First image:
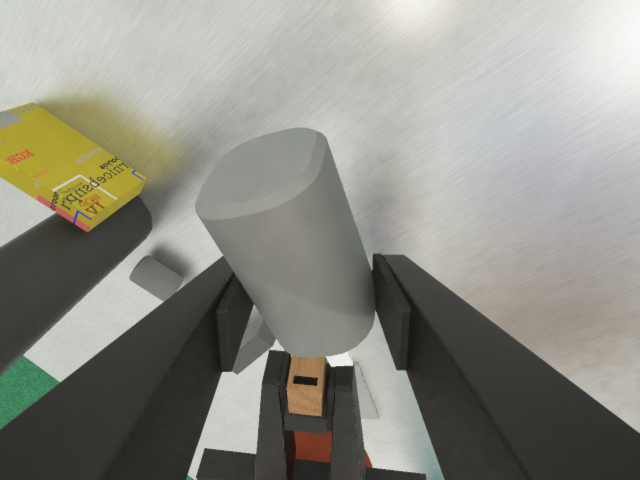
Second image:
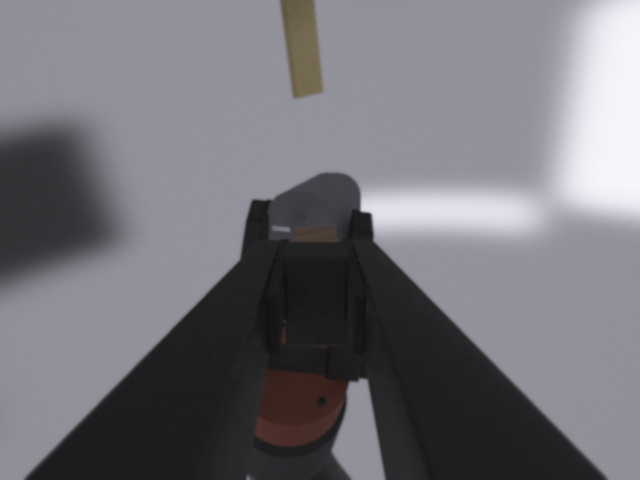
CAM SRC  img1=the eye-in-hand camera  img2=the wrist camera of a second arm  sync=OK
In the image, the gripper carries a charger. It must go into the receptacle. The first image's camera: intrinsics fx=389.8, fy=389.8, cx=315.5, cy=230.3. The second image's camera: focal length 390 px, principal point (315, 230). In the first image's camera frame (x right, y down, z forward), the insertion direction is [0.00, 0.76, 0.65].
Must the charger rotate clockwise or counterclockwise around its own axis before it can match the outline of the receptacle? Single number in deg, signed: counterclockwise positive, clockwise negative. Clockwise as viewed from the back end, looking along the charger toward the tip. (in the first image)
2

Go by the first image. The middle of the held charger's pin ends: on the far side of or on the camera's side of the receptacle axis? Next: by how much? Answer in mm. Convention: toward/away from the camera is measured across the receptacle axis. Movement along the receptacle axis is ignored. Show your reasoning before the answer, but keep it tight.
Tip at (344, 344), receptacle at (307, 362)
Gap along the axis ≈ 15.6 mm
Pushed straight in, it lands at (342, 372)
Its miss has a component of 9.1 px towards the camera
Scale that way ≈ 2.88 px/mm
Offset = 9.1 / 2.88 = 3.2 mm
So: camera's side, 3.2 mm

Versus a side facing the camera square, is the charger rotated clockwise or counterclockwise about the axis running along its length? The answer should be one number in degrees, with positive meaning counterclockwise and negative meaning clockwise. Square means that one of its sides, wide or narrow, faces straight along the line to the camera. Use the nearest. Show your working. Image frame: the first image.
Across its tip, its midline runs from (334, 345) to (355, 343)
Square to the camera, that would run from (334, 349) to (354, 339)
So it's rolled about 26° clockwise
So: -26

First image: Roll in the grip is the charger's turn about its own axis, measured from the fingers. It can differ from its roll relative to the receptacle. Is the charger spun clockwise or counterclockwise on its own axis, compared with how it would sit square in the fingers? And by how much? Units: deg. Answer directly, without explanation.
clockwise, 9 degrees

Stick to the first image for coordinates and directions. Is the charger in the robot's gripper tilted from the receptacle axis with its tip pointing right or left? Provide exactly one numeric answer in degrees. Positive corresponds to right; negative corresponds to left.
19

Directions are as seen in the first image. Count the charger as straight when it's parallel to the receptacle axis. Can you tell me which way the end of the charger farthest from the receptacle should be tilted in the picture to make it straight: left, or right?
Right

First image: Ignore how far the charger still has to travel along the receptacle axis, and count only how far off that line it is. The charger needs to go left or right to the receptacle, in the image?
Left

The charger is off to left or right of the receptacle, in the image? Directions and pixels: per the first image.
Right
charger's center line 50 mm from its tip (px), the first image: (280, 208)
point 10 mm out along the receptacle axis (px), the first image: (307, 344)
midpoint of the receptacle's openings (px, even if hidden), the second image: (315, 258)
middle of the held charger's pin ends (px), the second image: (281, 248)
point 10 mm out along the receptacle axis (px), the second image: (315, 246)
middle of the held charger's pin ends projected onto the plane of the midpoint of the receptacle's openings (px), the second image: (276, 266)

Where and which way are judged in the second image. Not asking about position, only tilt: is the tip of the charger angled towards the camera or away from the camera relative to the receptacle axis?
away
